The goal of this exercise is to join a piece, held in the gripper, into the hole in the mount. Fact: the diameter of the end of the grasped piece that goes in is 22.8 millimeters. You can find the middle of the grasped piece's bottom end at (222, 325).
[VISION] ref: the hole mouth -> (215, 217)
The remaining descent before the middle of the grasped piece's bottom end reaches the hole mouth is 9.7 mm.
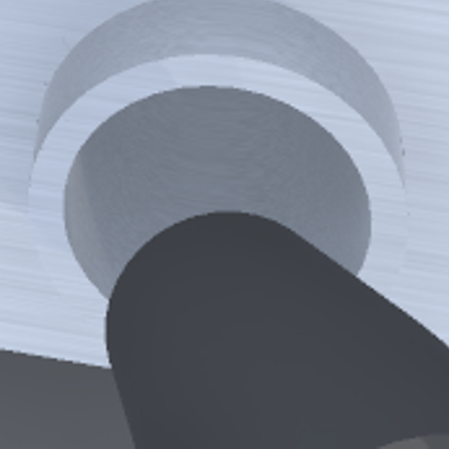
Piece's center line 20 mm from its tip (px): (304, 440)
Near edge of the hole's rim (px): (218, 86)
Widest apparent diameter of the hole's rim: 309 px
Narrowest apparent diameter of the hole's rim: 254 px
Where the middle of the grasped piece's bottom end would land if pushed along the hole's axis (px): (223, 251)
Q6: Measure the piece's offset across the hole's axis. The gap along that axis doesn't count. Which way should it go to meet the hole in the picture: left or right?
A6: Left
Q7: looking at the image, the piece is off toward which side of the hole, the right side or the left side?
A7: the right side
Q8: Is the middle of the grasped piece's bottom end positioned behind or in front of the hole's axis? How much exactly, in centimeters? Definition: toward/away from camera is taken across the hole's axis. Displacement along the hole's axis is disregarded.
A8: Behind, 0.3 cm
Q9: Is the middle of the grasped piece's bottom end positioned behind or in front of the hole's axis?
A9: Behind
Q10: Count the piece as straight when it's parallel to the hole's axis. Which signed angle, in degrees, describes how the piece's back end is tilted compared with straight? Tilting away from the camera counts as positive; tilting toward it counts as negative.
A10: -14°
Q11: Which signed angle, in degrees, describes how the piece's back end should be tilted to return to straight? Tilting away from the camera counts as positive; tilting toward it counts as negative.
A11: +14°
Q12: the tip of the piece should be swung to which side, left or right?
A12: right
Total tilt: 21°
